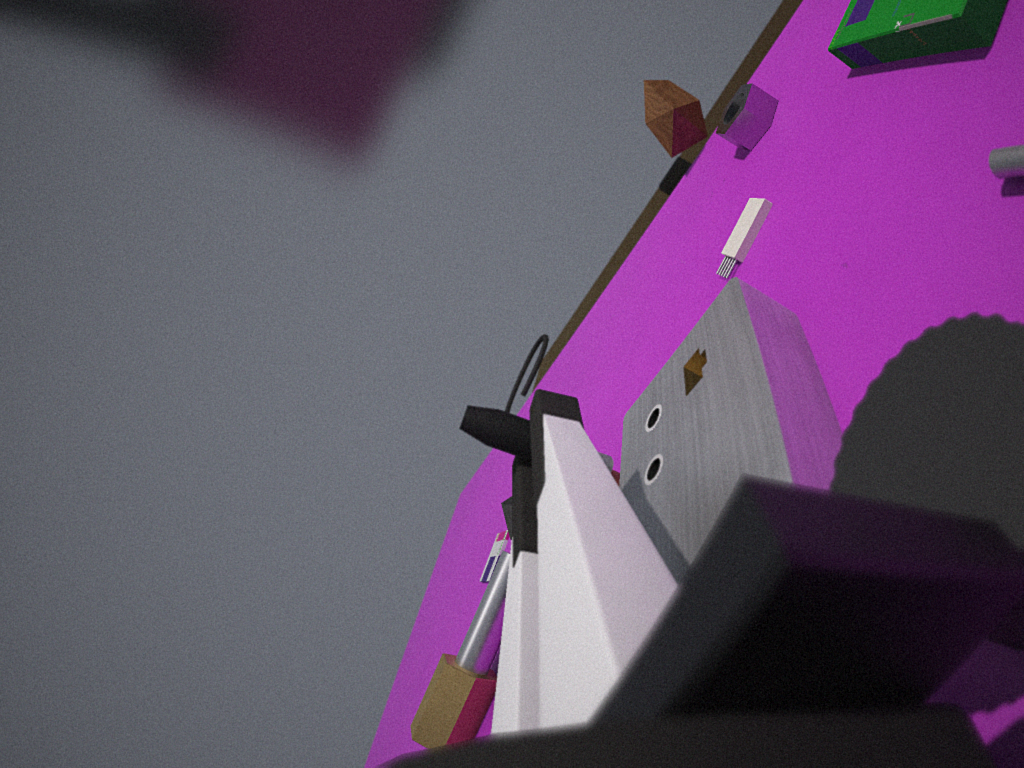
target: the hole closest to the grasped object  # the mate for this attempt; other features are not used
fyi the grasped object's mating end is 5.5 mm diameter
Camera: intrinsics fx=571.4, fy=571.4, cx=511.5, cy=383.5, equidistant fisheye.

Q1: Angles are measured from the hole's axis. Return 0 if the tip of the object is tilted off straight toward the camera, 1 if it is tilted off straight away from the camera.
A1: 0
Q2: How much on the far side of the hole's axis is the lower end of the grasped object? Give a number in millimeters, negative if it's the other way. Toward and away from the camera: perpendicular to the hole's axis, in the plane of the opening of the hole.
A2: 1.0
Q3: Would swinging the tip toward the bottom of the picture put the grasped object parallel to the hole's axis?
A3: yes
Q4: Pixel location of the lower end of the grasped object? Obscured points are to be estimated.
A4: [610, 468]
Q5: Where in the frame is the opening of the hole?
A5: [653, 469]
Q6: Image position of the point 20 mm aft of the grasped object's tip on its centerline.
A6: [529, 440]
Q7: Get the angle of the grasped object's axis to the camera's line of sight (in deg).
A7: 75
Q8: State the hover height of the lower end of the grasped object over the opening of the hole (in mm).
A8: 9.7
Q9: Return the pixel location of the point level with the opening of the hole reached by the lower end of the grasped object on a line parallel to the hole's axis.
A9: [645, 483]
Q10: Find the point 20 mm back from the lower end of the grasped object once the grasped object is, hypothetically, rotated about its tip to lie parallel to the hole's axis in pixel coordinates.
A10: [533, 433]
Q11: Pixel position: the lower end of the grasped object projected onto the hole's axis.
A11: [618, 453]
